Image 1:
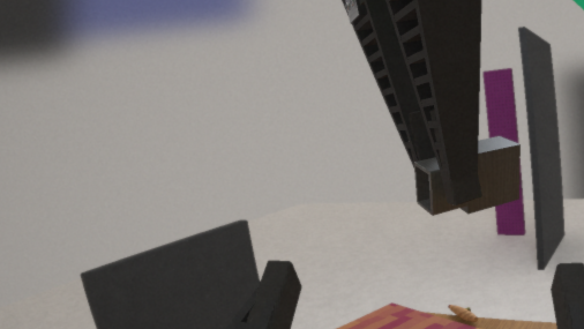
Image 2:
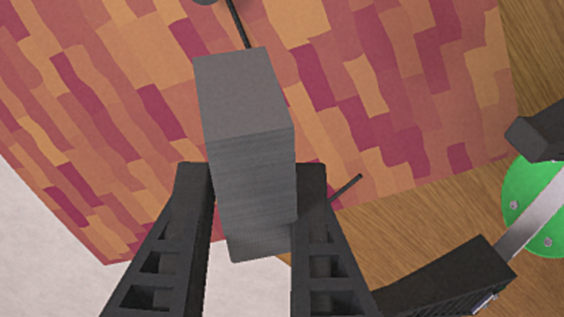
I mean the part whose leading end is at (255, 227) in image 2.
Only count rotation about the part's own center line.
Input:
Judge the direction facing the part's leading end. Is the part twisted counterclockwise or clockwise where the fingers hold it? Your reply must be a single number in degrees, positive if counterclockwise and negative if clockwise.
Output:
-13.8

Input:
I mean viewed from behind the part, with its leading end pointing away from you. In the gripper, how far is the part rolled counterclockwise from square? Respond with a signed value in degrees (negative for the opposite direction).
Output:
+13.8

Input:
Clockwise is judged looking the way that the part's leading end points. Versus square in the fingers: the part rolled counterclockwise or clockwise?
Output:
counterclockwise
